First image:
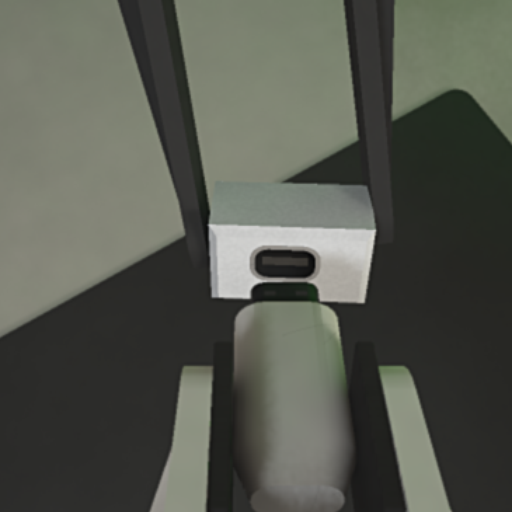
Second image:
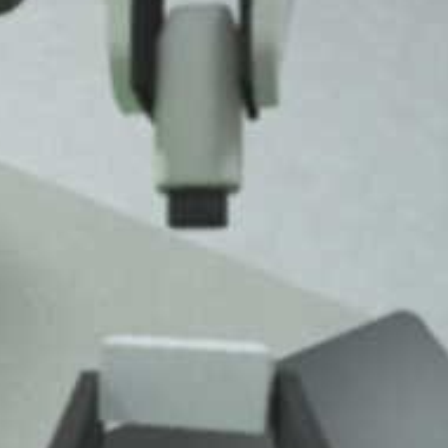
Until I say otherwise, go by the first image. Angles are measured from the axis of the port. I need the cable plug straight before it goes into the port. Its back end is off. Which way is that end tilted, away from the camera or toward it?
Toward the camera.
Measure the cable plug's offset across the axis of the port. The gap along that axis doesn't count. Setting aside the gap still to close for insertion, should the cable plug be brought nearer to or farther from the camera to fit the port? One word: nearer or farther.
farther
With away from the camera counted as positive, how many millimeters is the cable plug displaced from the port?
-10.1 mm
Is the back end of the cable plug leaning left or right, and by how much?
Right, 3°
